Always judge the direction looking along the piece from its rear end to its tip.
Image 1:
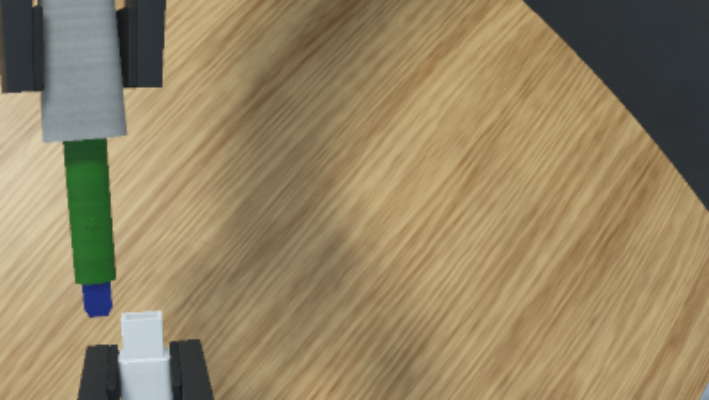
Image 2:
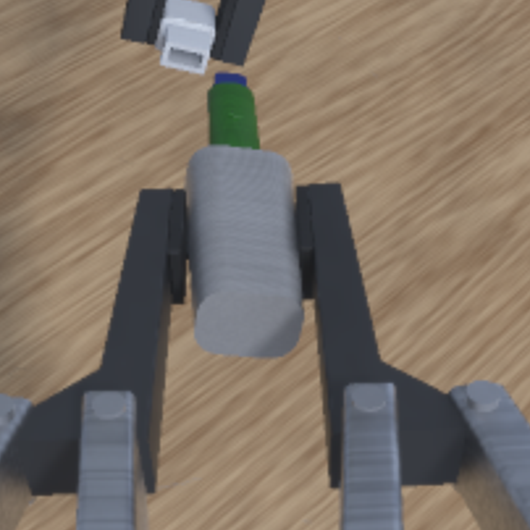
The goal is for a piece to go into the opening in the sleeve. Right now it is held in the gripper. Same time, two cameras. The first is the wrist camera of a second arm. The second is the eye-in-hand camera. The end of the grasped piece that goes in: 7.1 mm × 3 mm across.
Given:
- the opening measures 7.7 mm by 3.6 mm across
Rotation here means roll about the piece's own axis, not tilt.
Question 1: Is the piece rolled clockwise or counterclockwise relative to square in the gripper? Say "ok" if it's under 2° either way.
clockwise
